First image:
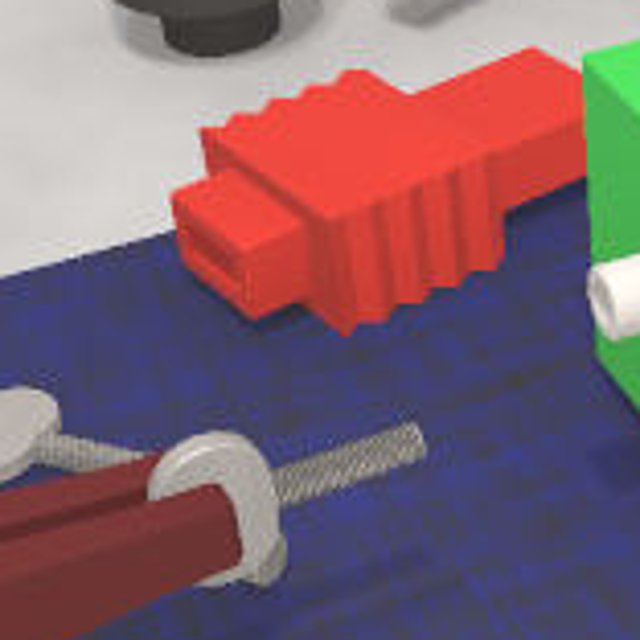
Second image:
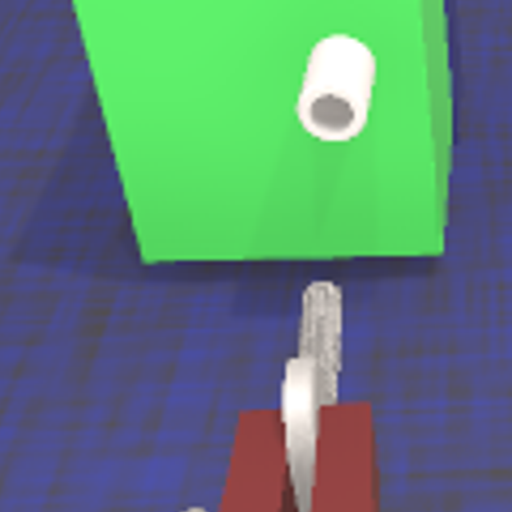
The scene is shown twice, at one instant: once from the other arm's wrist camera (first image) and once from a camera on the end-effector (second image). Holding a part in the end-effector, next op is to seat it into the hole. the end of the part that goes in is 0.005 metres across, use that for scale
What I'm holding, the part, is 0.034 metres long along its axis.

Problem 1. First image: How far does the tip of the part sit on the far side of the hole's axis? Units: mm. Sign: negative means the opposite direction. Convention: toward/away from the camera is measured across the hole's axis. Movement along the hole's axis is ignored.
6.8
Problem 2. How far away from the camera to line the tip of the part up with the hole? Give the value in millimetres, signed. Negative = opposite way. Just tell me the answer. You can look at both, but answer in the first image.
-6.8
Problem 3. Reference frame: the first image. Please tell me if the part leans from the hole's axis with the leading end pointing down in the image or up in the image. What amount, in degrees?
Up, 2.6 degrees
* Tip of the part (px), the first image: (417,440)
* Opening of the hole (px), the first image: (602,304)
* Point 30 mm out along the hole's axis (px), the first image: (373,369)
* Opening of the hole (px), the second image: (331,113)
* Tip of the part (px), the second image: (323,296)
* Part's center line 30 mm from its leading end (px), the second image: (310,464)
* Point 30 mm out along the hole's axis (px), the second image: (303,241)
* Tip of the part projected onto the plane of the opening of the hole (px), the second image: (344,184)
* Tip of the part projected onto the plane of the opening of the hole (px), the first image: (607,383)
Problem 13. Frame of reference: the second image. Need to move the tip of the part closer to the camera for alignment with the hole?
Yes
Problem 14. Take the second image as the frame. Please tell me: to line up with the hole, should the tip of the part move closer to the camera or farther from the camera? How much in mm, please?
Closer, 11.2 mm
